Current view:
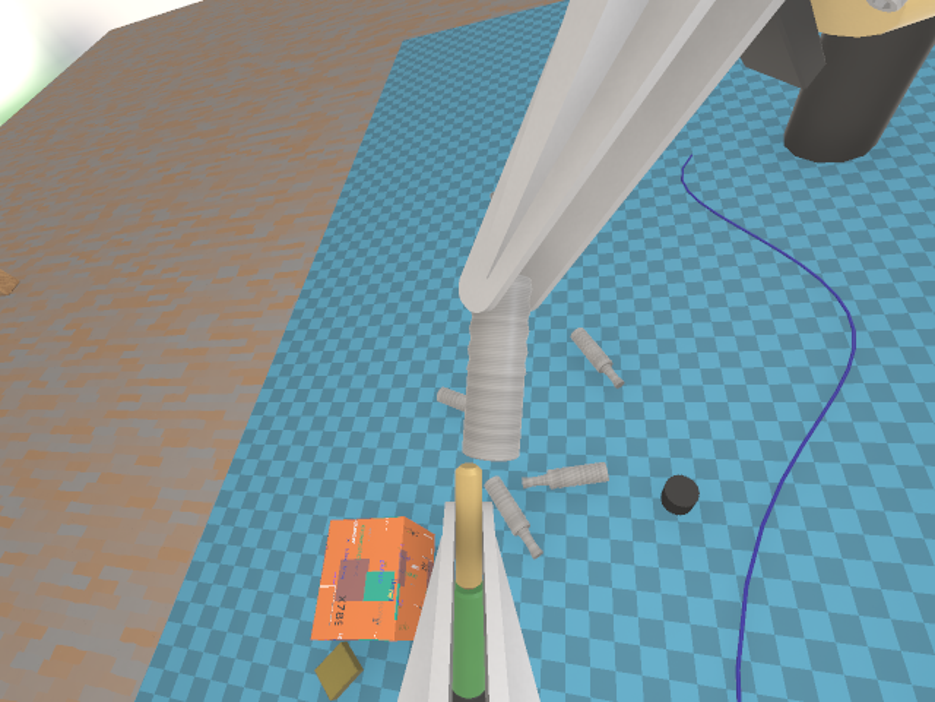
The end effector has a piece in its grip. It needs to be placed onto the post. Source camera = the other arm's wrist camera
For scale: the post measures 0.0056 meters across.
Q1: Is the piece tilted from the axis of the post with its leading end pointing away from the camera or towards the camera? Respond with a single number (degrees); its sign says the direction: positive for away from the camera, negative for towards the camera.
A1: -5
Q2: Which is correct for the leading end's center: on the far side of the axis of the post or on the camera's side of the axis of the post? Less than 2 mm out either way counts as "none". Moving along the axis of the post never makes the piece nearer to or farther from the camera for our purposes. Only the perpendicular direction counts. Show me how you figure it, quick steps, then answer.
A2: Leading end at (490, 454), post at (468, 465)
Gap along the axis ≈ 0.8 mm
Pushed straight on, it lands at (490, 457)
Its miss has a component of 8.3 px away from the camera
Scale that way ≈ 1.66 px/mm
Offset = 8.3 / 1.66 = 5.0 mm
So: far side
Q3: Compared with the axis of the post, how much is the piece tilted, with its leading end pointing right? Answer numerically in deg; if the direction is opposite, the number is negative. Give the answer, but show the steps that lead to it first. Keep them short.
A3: Leading end at (490, 454)
30 mm back along its center line: (500, 315)
If it were straight, that would be at (491, 314)
The difference has a component of 9.2 px right
At about 4.71 px/mm, that's 9.2 / 4.71 = 2.0 mm
Its tail end leans asin(2.0 / 30) = 4° that way, so its leading end points left
So: -4
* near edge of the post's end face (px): (468, 468)
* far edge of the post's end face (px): (468, 462)
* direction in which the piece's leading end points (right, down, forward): [-0.07, 1.00, 0.02]
